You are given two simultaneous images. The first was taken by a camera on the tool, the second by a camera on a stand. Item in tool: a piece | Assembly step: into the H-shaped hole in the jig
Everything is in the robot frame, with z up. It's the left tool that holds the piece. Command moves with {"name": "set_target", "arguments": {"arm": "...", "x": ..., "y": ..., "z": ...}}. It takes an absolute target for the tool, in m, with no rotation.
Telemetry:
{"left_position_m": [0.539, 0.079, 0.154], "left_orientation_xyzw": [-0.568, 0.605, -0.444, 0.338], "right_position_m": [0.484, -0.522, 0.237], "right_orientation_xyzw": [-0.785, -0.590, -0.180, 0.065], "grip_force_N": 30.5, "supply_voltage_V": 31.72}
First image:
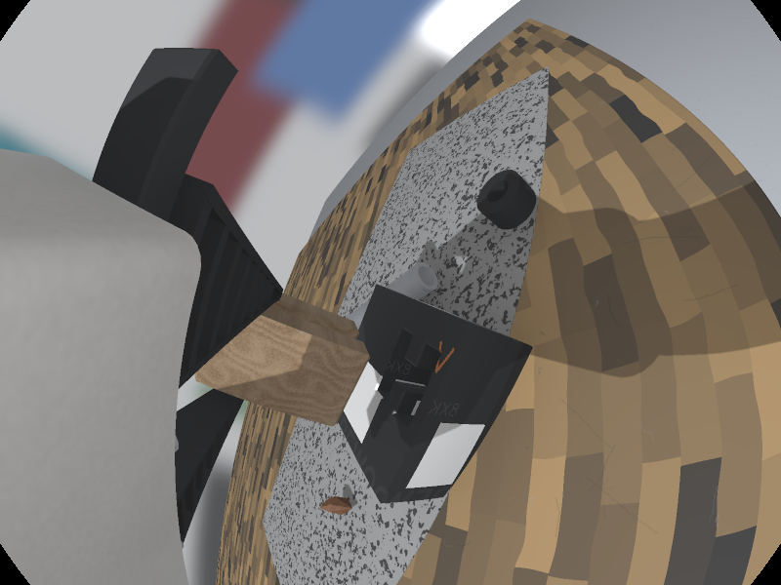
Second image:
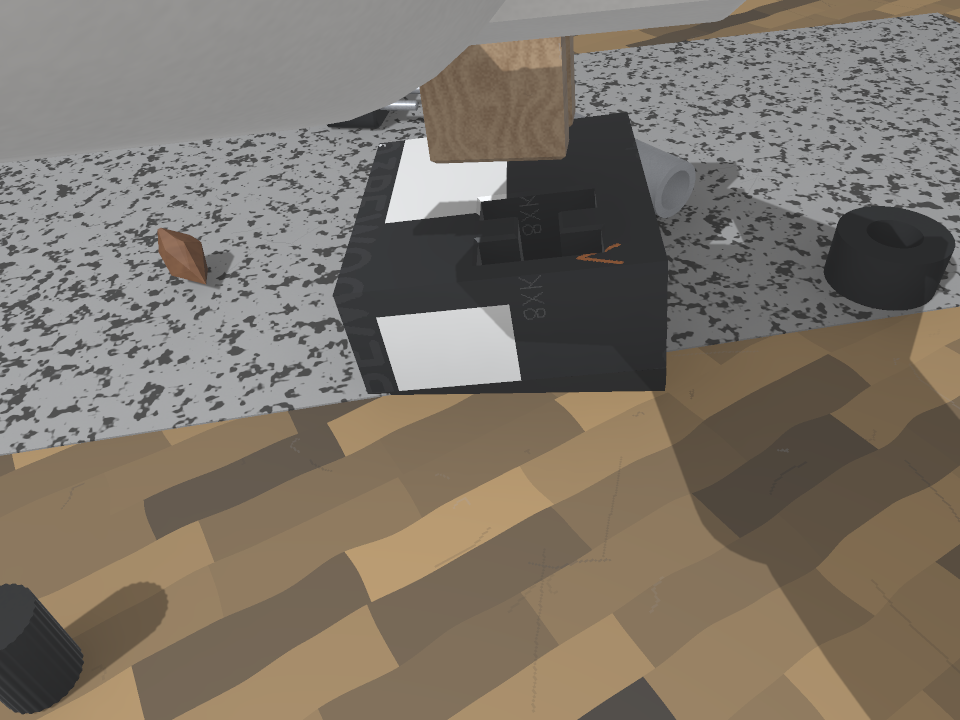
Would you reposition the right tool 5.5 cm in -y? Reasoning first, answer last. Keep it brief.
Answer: Now at [0.484, -0.522, 0.237]
Move by [0.000, -0.055, 0.000]
x: 0.484 + 0.000 = 0.484
y: -0.522 - 0.055 = -0.577
z: 0.237 + 0.000 = 0.237
So: {"name": "set_target", "arguments": {"arm": "right", "x": 0.484, "y": -0.577, "z": 0.237}}
